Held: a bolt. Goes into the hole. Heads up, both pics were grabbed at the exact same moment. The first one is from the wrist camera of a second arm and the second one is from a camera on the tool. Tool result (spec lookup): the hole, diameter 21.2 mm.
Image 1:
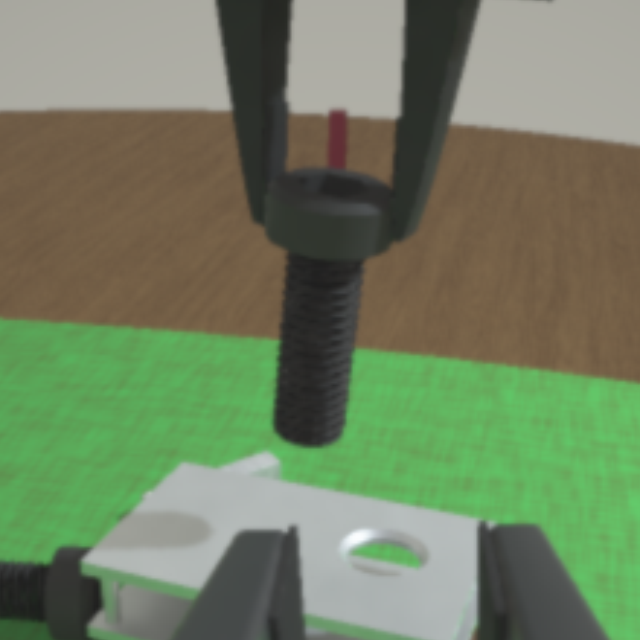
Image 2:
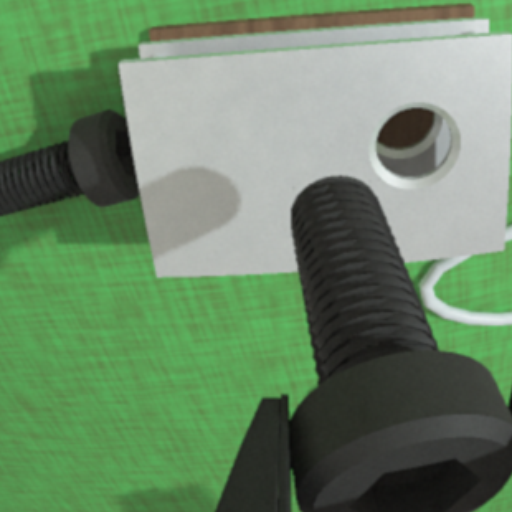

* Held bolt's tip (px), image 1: x=308, y=429
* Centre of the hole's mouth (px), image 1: x=384, y=551
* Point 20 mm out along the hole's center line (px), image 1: x=389, y=488
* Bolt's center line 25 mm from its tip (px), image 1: x=316, y=347
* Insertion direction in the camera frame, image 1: [-0.05, 0.85, 0.52]
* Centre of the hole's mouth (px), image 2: x=415, y=147
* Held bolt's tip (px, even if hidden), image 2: x=334, y=212
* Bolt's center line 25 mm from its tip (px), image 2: x=356, y=287
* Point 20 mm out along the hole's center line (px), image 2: x=430, y=178
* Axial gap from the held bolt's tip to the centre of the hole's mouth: 33.0 mm
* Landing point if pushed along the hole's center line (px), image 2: x=326, y=153
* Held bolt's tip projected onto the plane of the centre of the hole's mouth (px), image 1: x=304, y=534

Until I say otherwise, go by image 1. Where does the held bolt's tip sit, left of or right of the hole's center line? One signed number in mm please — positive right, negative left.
-22.8

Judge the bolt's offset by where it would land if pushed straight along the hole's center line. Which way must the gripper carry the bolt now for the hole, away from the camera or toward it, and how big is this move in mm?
Toward the camera, 6.8 mm.

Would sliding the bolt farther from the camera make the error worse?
Yes

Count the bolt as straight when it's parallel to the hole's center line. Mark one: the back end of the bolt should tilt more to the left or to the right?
left

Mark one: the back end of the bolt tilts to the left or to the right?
right

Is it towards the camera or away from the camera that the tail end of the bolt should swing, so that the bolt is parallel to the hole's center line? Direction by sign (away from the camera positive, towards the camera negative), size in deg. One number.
8
